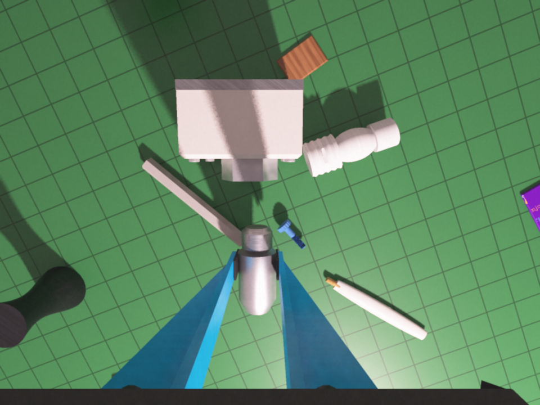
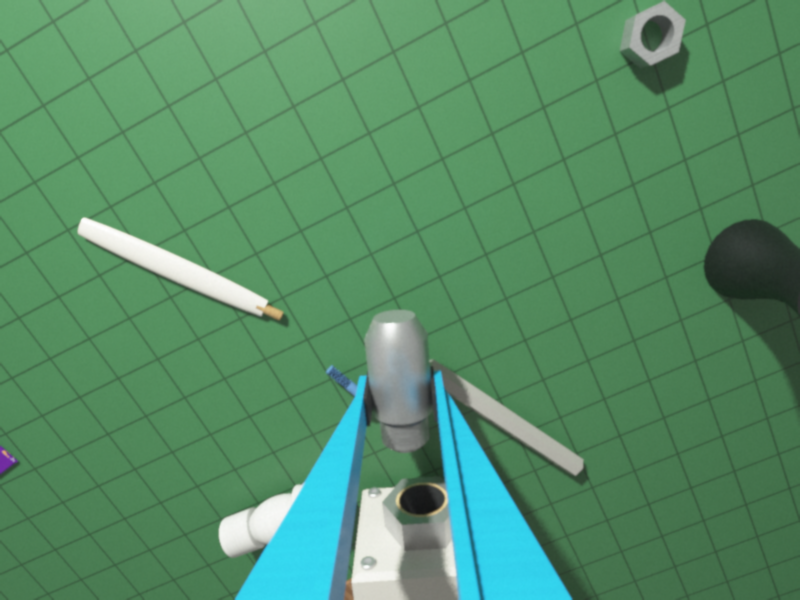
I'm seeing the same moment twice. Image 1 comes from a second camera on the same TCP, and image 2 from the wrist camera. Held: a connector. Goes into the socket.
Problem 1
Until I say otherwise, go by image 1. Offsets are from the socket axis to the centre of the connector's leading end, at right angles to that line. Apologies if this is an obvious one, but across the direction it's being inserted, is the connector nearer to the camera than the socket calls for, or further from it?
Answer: nearer
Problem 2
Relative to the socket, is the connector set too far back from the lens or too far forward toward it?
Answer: Too far forward toward the lens, 2 mm.
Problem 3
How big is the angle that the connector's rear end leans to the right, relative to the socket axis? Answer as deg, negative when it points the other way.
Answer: 0.0
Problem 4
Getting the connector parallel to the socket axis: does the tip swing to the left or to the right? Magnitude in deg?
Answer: 0.0°
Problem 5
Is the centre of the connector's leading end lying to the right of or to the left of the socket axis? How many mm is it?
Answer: 4 mm right
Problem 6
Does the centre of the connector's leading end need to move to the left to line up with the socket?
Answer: yes
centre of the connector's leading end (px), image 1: [256, 226]
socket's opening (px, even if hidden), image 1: [249, 179]
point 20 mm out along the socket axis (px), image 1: [250, 215]
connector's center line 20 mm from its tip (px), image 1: [257, 261]
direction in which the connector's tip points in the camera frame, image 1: [0.00, -0.99, -0.14]
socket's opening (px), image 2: [422, 499]
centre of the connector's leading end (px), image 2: [406, 443]
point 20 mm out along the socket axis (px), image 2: [418, 453]
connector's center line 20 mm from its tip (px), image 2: [401, 393]
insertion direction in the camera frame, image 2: [0.08, 0.95, 0.31]
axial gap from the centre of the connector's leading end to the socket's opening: 26 mm
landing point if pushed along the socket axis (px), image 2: [411, 503]
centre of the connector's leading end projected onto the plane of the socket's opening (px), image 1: [256, 179]
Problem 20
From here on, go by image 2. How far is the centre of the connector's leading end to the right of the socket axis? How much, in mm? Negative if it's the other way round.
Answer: -4
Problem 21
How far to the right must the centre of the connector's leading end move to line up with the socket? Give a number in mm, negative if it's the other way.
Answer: 4
